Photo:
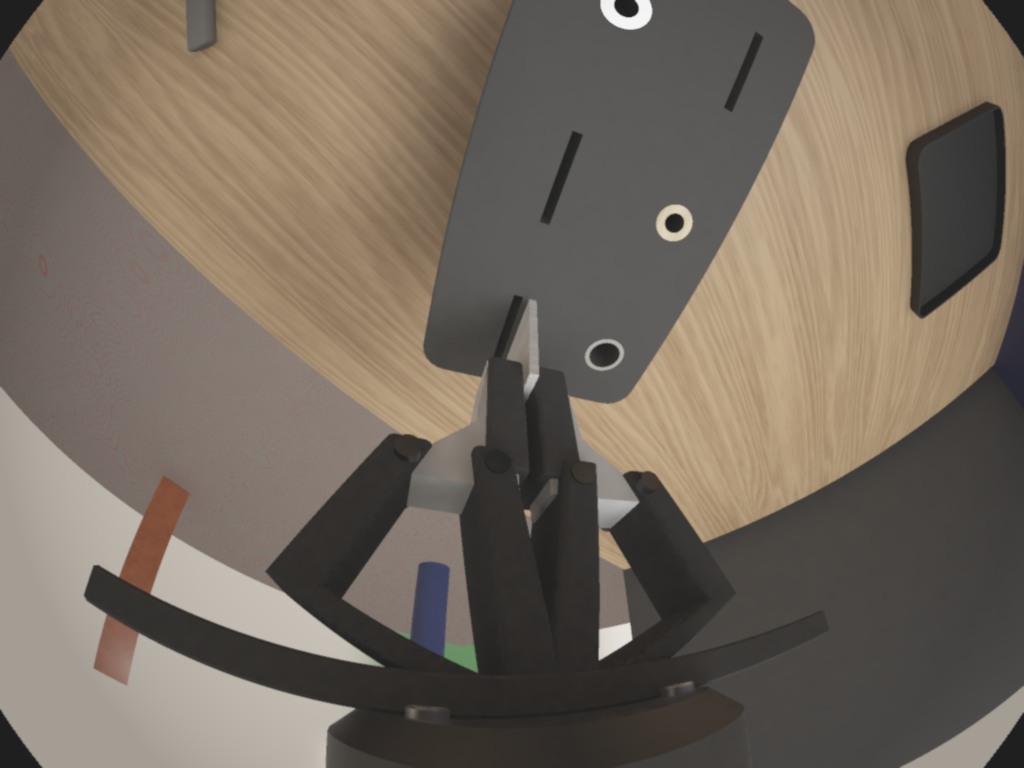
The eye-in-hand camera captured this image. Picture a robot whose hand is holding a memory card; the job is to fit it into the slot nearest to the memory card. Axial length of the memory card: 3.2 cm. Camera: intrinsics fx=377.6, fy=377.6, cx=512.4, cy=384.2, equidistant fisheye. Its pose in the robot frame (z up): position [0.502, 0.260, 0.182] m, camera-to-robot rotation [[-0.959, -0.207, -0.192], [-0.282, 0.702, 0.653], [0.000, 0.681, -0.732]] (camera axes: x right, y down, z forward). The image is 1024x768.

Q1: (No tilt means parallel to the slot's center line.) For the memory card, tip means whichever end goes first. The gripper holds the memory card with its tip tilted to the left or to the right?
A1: The tip is tilted to the right.
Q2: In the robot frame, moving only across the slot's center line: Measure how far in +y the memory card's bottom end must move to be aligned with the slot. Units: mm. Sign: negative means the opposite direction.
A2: 0
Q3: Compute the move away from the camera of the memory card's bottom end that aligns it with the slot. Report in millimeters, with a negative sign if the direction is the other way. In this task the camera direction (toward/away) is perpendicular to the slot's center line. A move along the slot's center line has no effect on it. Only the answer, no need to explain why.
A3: -1
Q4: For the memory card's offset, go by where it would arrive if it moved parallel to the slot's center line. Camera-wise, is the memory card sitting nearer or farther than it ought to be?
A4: farther
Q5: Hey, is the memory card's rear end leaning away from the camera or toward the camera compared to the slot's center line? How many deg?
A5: toward, 0.6 deg
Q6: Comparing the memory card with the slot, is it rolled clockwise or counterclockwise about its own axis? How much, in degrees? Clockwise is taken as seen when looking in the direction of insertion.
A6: clockwise, 0.6 deg
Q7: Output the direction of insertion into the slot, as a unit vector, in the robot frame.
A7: [0.00, 0.00, -1.00]
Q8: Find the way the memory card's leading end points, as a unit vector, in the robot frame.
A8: [-0.04, 0.00, -1.00]
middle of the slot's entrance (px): (506, 330)
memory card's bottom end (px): (519, 333)
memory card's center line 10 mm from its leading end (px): (519, 353)
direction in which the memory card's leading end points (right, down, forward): [0.03, -0.67, 0.74]
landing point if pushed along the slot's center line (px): (519, 332)
